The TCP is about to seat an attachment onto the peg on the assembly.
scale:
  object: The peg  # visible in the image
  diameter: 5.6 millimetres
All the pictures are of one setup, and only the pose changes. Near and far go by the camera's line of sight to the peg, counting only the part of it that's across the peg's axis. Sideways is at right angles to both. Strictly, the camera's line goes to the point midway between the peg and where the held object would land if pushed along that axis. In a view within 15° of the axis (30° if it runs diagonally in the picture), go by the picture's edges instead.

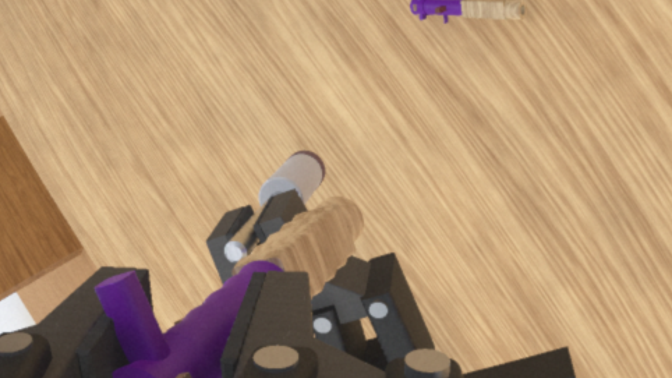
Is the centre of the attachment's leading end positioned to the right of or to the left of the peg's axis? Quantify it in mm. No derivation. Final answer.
Right, 26 mm
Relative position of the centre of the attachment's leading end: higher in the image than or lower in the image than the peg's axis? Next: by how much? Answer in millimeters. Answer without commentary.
Higher, 11 mm
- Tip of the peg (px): (234, 253)
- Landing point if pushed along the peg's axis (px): (342, 214)
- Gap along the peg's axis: 4 mm

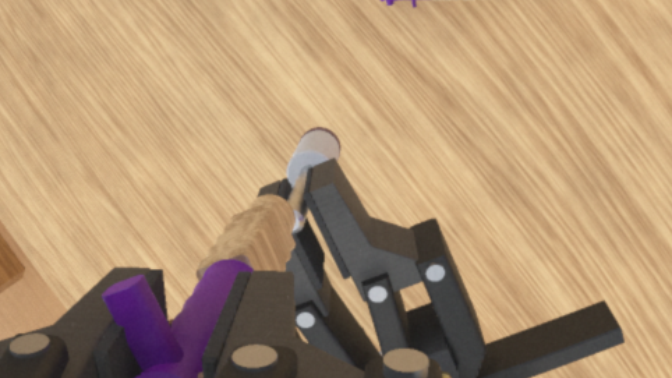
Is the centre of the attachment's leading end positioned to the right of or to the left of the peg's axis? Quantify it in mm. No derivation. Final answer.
Left, 5 mm
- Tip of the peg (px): (291, 223)
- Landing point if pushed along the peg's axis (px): (272, 215)
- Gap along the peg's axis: 2 mm

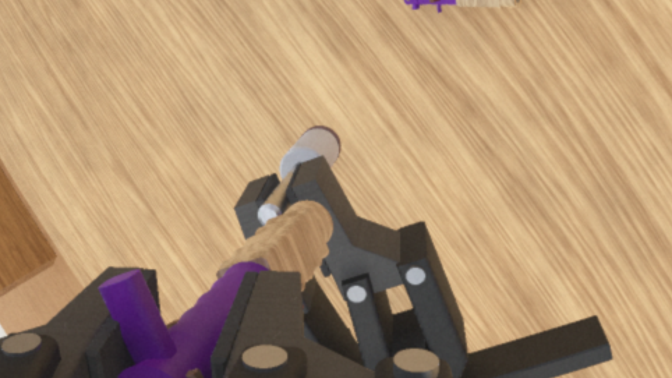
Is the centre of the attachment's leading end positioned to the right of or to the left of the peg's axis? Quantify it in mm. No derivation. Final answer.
Right, 8 mm
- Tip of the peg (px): (268, 217)
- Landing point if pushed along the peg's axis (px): (310, 221)
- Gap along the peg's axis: 2 mm

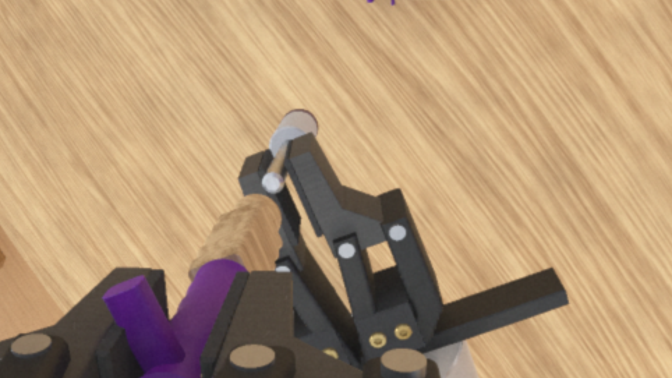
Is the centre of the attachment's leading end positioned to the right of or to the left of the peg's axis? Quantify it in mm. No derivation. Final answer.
0 mm
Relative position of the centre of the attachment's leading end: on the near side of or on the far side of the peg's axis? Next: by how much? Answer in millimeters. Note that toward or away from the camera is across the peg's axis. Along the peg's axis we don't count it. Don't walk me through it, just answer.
0 mm
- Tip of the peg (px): (272, 183)
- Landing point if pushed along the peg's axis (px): (272, 183)
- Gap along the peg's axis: 27 mm

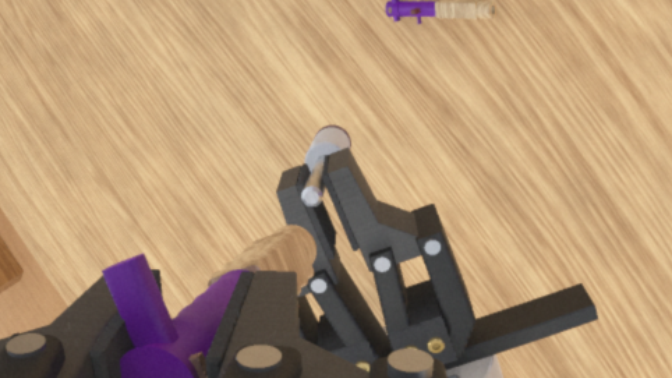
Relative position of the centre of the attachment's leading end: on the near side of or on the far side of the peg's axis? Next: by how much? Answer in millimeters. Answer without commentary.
Far side, 4 mm
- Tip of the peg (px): (311, 197)
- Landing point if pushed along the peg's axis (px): (307, 210)
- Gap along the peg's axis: 30 mm

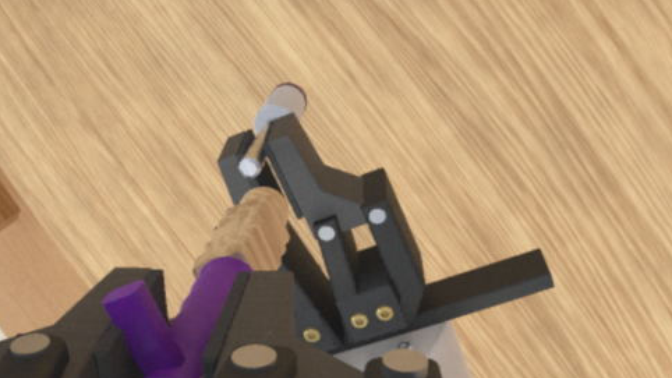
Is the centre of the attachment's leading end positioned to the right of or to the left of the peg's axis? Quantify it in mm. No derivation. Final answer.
Right, 8 mm
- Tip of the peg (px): (249, 169)
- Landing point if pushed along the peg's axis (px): (281, 170)
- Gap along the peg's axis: 27 mm

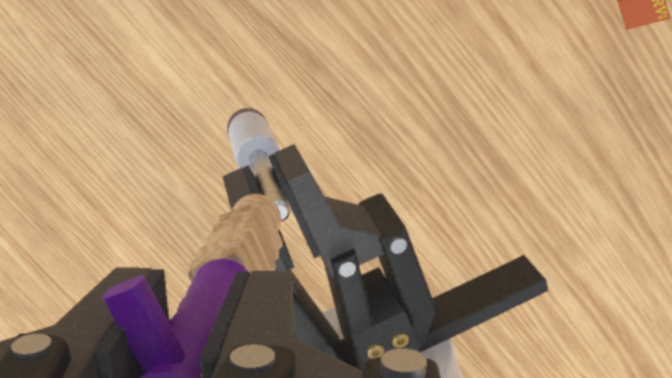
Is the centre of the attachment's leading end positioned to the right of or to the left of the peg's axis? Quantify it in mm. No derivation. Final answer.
Left, 5 mm
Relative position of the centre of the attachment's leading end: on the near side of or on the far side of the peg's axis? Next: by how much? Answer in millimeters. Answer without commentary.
Near side, 5 mm
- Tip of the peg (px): (279, 212)
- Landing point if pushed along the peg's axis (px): (252, 202)
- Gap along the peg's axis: 9 mm

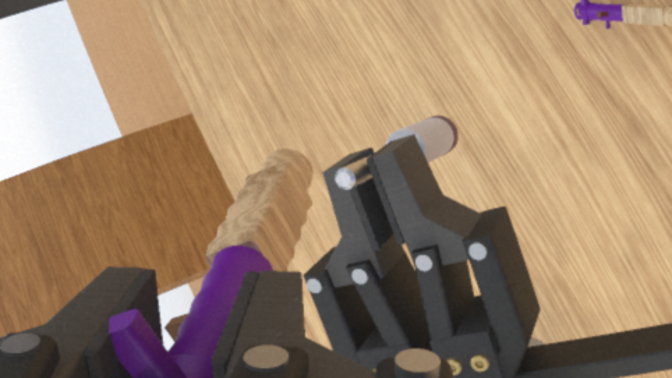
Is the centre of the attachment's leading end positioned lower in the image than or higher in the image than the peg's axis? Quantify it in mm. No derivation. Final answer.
Higher, 7 mm
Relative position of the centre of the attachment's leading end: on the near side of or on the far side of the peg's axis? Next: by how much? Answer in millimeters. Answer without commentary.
Near side, 3 mm
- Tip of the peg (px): (343, 179)
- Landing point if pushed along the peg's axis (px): (342, 150)
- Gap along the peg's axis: 26 mm
